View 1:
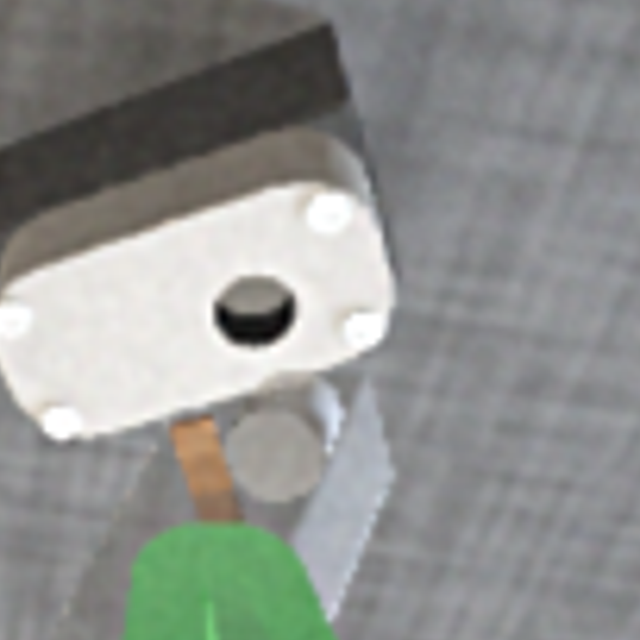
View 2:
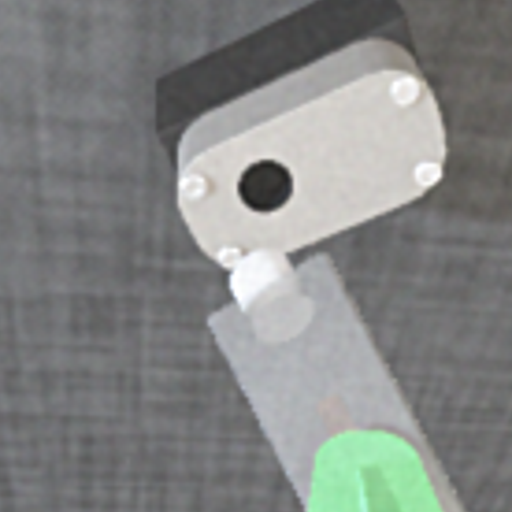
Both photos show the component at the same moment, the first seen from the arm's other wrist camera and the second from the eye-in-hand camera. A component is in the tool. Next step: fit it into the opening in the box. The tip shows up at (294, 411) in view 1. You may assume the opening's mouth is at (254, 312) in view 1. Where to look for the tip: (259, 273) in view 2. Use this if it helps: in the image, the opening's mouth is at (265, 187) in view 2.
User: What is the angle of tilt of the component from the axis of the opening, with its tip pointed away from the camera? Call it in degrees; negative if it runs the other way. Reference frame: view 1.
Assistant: 11
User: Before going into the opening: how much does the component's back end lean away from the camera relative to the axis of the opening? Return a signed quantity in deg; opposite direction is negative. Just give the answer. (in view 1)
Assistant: -11
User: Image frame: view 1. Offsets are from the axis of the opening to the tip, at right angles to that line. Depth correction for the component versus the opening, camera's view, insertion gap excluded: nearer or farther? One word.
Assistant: farther
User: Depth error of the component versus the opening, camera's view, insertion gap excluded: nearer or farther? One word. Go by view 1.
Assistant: nearer
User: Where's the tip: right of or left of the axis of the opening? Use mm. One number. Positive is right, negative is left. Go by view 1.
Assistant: 4.1
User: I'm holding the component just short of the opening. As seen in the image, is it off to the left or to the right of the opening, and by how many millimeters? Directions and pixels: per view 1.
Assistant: To the right, 4.1 mm
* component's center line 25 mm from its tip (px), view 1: (250, 503)
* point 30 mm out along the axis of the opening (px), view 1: (262, 433)
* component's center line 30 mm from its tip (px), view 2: (318, 384)
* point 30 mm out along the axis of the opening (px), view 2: (279, 263)
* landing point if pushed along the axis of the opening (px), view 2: (249, 199)
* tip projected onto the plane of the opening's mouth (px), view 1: (282, 296)
